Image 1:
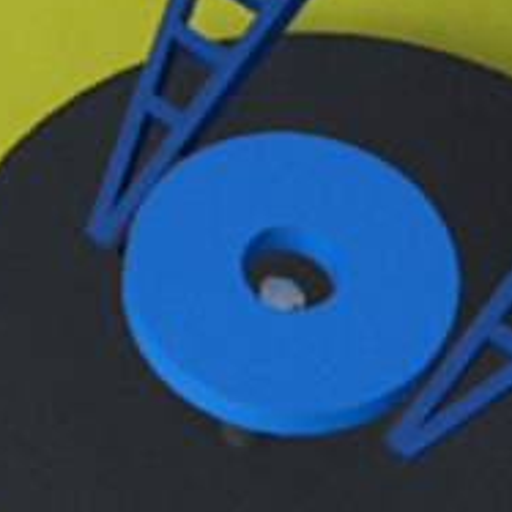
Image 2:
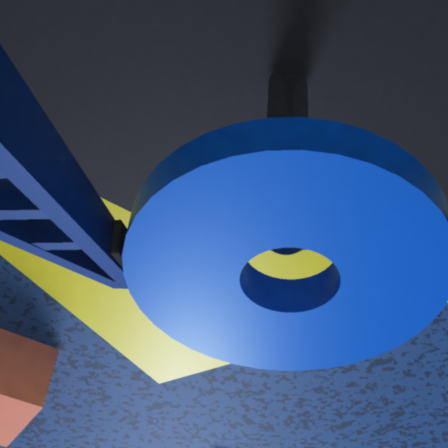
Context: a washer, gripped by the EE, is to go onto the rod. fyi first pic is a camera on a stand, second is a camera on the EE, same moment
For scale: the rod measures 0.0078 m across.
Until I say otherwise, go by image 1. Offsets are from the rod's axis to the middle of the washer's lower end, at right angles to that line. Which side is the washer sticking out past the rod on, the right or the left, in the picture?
right
